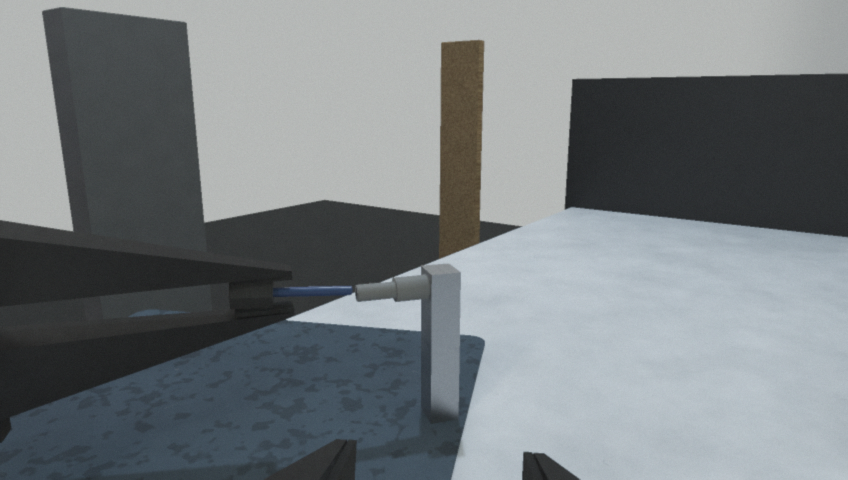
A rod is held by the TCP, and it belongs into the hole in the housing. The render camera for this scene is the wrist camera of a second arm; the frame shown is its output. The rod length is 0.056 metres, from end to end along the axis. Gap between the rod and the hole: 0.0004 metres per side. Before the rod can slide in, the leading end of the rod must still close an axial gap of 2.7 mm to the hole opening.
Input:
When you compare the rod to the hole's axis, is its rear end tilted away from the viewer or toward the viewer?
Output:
Away
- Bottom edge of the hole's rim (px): (356, 299)
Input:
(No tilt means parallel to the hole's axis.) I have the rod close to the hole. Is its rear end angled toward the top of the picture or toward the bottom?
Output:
Top
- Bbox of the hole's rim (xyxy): [355, 288, 357, 299]
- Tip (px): (352, 290)
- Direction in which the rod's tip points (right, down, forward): [0.98, 0.00, 0.21]
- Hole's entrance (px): (356, 293)
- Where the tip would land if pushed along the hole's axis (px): (357, 289)
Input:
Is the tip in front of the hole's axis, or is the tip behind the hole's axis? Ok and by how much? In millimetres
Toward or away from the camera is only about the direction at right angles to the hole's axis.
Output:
Unclear from this view: somewhere between 9.0 mm in front and 3.0 mm behind. I'd look again from closer, or from another side.
